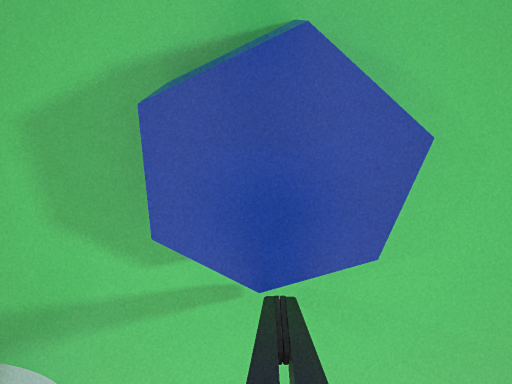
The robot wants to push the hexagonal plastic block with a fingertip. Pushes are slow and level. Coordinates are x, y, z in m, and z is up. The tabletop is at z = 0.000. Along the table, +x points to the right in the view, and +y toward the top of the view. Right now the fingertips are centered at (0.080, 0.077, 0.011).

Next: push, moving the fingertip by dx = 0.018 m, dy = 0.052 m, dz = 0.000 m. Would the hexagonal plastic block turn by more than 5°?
Yes.

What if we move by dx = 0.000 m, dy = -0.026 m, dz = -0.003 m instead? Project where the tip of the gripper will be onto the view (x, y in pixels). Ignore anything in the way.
(276, 329)

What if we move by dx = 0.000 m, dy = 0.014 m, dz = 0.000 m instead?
(280, 280)

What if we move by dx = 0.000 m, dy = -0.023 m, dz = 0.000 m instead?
(277, 332)

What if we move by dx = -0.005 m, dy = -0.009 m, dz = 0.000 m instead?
(268, 314)
